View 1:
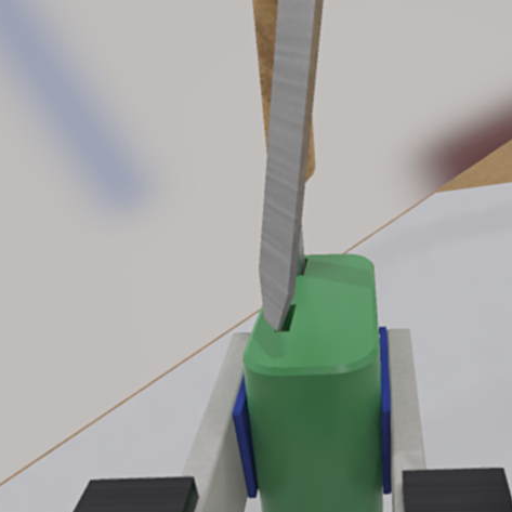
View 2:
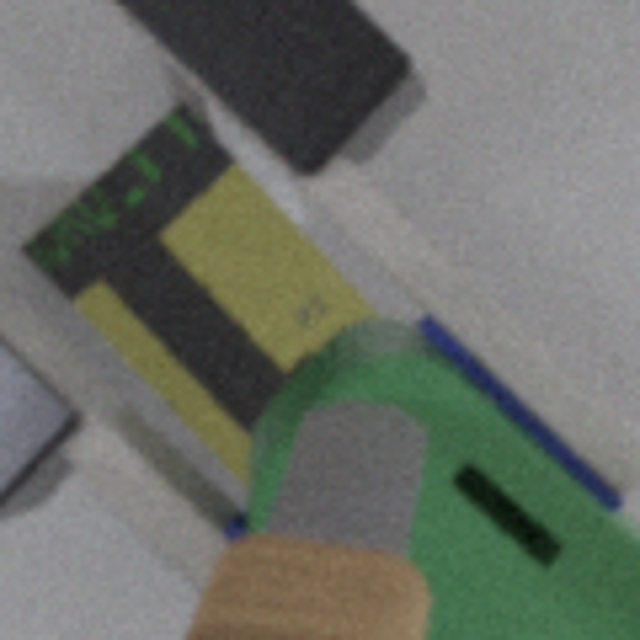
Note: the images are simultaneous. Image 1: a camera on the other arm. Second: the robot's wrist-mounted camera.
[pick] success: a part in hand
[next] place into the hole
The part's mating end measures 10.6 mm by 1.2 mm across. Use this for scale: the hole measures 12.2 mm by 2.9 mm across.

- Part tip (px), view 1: (272,324)
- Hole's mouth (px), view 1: (285,317)
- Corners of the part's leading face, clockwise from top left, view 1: (264,318), (267,318), (280,330), (276,331)
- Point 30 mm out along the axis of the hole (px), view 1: (272,170)
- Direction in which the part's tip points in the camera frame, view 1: [-0.14, 0.93, 0.33]
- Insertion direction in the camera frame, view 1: [0.02, 0.94, 0.35]
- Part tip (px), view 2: (372,405)
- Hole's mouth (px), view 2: (507,515)
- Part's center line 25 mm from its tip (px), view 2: (351,483)
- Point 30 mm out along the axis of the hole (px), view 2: (539,575)
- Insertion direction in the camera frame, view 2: [-0.07, -0.15, 0.99]
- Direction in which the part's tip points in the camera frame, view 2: [0.04, -0.27, 0.96]
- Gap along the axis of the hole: 7.1 mm
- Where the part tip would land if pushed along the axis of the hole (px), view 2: (369,395)
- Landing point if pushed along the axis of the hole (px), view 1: (275,361)
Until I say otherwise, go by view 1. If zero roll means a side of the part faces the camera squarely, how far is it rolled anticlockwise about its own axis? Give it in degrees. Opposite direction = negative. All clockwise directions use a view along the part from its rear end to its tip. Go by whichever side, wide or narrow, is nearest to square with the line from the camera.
28
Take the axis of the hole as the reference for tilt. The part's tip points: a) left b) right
a
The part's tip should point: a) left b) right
b
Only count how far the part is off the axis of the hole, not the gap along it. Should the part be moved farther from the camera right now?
Yes
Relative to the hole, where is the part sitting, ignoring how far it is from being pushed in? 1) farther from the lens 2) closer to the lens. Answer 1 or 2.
2
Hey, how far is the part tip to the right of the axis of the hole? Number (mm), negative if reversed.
-2.6
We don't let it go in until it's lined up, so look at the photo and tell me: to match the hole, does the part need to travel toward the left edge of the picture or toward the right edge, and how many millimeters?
Toward the right edge, 2.6 mm
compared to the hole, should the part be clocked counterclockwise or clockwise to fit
clockwise
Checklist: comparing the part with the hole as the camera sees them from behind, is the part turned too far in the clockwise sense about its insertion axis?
No
